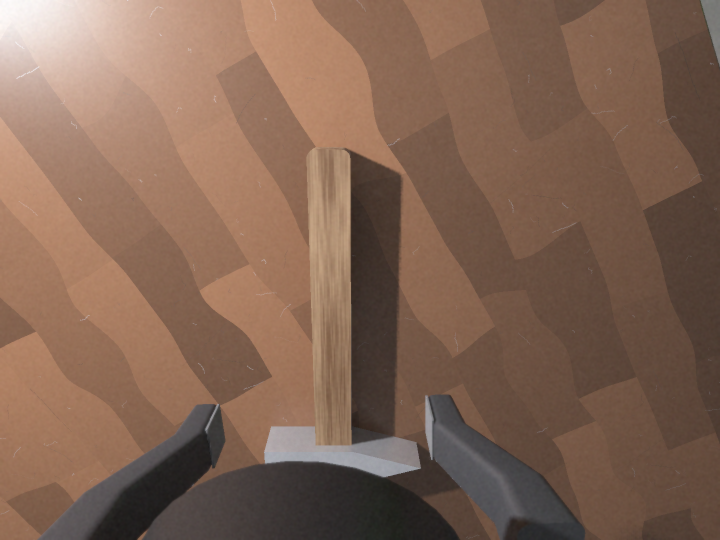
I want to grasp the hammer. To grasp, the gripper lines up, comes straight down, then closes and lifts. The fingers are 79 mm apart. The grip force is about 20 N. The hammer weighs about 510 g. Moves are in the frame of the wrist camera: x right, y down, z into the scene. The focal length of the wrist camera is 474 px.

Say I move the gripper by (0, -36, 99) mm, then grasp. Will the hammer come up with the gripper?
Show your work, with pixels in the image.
Open fingertips: (270, 308) and (402, 303)
Their height above the table: 23 mm
Way in: clear.
Between the pads: nothing. They close 3 mm short of it.
Answer: No
